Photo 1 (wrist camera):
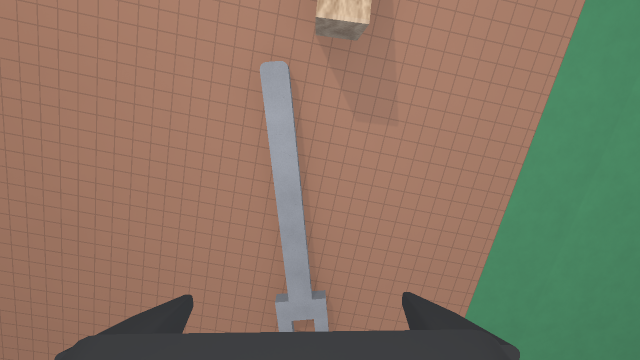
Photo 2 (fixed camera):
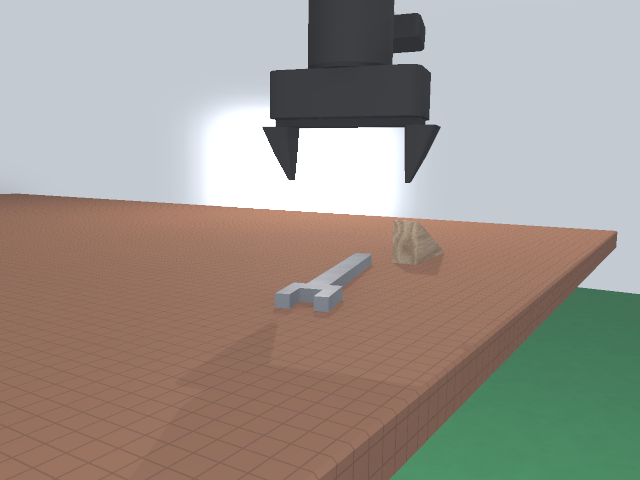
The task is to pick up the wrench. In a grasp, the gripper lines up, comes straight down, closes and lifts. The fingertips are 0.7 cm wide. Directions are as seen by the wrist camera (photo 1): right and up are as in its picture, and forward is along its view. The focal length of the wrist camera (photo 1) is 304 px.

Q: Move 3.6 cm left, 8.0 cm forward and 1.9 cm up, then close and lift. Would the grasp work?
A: Yes
